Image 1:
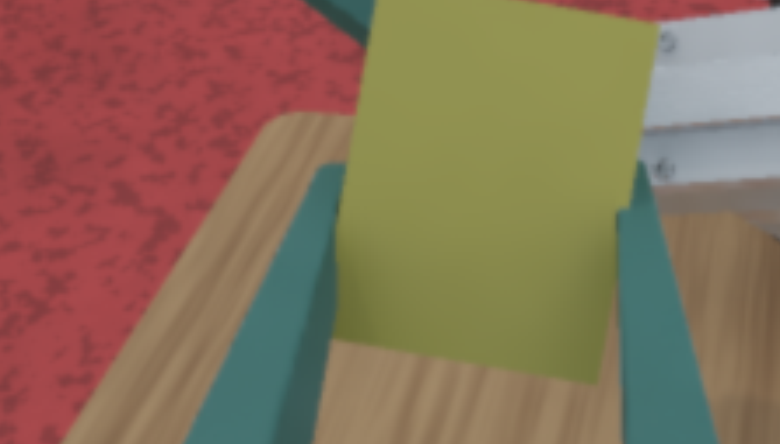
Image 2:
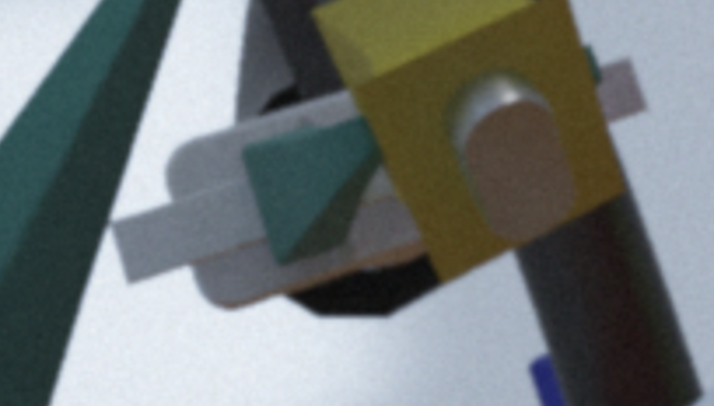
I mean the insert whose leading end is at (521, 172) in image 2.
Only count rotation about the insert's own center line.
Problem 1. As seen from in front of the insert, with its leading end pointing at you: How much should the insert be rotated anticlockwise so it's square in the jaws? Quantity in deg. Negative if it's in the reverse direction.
-11
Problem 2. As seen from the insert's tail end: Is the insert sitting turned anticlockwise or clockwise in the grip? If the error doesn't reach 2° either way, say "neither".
Clockwise
